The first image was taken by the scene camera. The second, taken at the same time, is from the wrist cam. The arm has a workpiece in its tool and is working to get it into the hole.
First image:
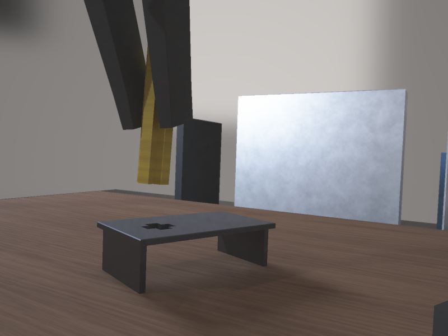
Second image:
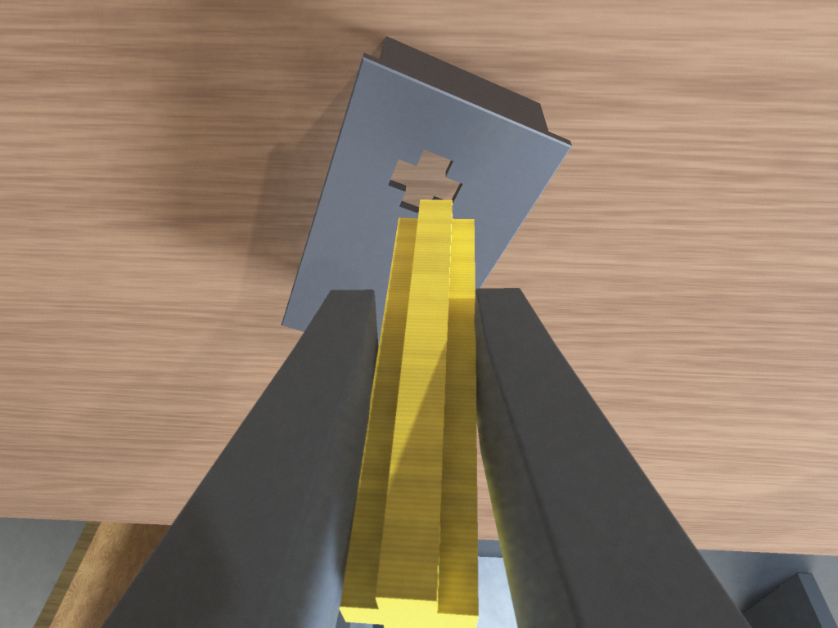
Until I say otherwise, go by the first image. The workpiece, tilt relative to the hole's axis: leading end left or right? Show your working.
Leading end at [152, 183]
30 mm back along its center line: [157, 124]
If it were straight, that would be at [154, 124]
The difference has a component of 2.8 px right
At about 2.01 px/mm, that's 2.8 / 2.01 = 1.4 mm
Its tail end leans asin(1.4 / 30) = 3° that way, so its leading end points left
Answer: Left

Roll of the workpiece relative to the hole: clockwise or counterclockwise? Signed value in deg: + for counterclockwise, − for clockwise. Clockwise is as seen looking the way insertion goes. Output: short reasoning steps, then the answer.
Across its leading end, its midline runs from [140, 182] to [164, 184]
Matched to the hole, that would run from [145, 182] to [160, 184]
So it's rolled about 23° counterclockwise
Answer: +23

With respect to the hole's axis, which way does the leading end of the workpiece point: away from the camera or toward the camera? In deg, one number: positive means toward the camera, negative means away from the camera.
+1

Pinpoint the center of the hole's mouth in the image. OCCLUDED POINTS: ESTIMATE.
[158, 226]

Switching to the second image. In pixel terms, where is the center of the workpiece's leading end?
[436, 231]

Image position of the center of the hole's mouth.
[425, 184]

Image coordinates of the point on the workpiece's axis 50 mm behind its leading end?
[420, 450]

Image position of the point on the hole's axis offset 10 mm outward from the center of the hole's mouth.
[423, 207]

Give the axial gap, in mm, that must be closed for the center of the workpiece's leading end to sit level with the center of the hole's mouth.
21.8 mm

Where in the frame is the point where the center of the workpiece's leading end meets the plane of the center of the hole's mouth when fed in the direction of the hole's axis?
[438, 177]

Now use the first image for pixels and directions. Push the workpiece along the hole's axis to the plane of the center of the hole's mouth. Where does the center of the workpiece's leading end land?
[151, 226]

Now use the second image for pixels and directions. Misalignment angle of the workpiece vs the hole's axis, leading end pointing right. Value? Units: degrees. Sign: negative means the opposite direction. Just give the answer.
+1
